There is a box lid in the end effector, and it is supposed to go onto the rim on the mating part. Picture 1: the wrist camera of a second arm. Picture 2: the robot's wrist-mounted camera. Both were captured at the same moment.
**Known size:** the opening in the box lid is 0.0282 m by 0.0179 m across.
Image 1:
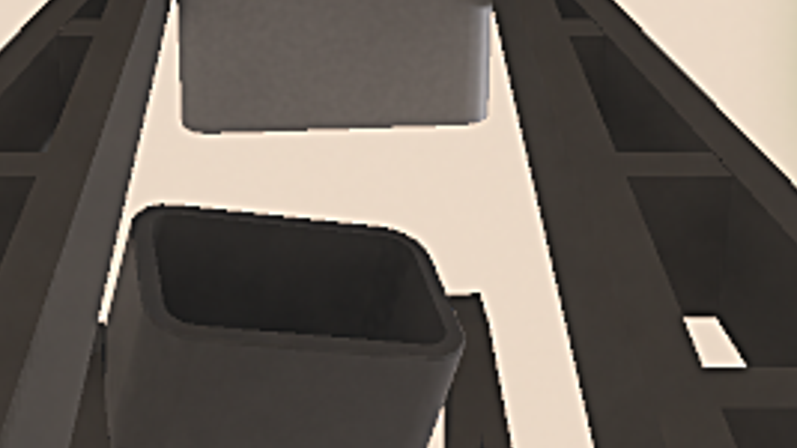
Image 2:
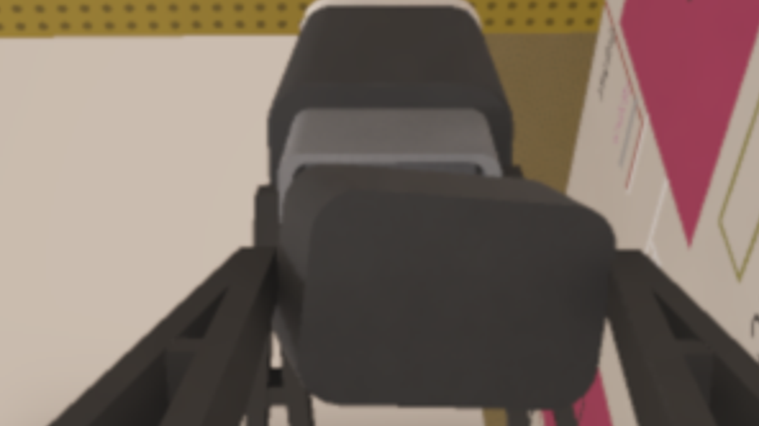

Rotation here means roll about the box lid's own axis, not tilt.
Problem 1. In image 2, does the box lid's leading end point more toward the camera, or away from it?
Away

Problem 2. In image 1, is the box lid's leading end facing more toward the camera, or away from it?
Toward

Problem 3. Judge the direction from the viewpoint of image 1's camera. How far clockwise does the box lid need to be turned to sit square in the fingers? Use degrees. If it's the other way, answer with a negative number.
+7

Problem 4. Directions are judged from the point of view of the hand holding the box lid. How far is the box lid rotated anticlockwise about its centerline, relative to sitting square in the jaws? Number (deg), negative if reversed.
-7
